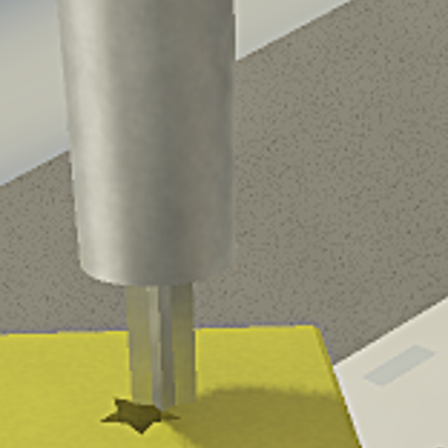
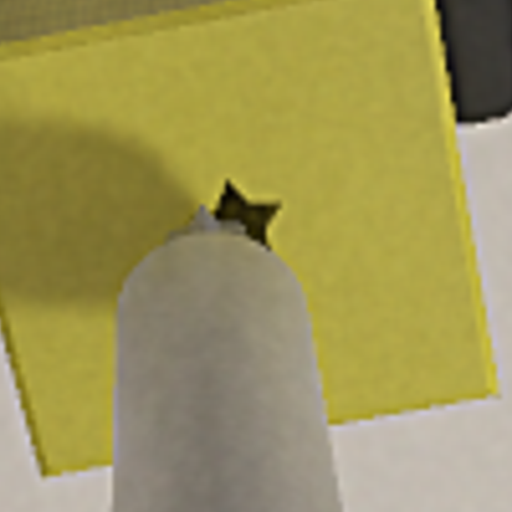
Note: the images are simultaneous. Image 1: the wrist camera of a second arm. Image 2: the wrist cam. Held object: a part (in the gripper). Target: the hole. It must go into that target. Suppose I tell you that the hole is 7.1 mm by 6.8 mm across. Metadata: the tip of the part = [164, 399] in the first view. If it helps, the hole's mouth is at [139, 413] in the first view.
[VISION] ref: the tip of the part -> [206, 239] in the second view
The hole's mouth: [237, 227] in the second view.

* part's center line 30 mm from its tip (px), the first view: [148, 51]
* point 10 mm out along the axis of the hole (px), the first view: [138, 311]
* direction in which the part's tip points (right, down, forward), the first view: [0.03, 0.89, 0.46]
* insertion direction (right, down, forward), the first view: [-0.01, 0.84, 0.54]
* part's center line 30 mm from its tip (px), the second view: [222, 451]
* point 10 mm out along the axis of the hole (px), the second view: [235, 279]
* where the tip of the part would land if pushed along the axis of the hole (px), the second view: [206, 232]
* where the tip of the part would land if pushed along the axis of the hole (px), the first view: [164, 413]

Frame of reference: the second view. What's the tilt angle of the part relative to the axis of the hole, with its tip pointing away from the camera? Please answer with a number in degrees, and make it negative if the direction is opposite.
-5

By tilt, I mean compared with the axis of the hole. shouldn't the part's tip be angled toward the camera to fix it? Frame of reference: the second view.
no

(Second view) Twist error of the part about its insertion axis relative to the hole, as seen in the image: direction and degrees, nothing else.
clockwise 6°

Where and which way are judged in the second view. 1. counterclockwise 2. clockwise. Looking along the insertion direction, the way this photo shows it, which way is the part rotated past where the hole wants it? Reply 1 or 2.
2
